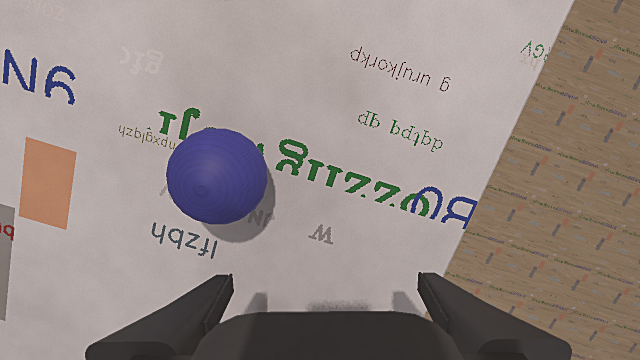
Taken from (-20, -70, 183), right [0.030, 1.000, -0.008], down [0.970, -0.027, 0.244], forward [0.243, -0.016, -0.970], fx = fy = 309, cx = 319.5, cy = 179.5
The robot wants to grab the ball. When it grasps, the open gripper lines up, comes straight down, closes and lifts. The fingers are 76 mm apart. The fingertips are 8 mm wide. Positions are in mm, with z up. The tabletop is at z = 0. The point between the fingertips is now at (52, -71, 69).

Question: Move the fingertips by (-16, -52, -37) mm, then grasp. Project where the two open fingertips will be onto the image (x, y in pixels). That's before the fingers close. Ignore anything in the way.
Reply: (149, 216) and (295, 214)

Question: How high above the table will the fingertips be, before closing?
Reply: 32 mm

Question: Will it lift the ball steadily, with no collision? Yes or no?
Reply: No

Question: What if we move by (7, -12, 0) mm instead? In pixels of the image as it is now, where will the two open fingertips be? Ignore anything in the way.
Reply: (207, 297) and (388, 295)

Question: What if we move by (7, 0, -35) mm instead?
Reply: (252, 257) and (397, 255)
